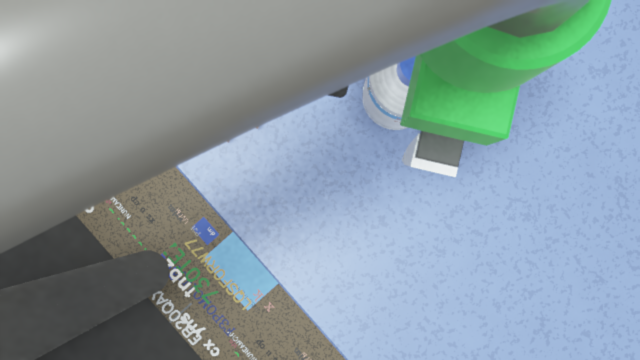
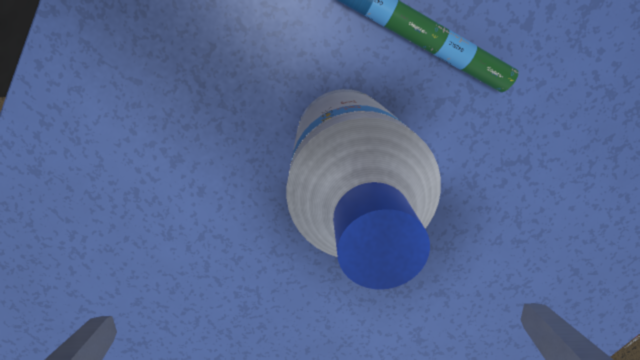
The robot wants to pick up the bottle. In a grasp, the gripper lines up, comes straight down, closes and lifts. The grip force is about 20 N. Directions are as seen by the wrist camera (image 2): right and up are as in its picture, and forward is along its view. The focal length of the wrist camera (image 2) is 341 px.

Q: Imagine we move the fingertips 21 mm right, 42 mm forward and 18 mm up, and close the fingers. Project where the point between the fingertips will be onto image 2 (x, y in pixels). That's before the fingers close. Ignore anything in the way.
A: (377, 221)

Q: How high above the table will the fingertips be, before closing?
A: 120 mm

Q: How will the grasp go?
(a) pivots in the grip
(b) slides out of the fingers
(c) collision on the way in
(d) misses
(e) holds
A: e
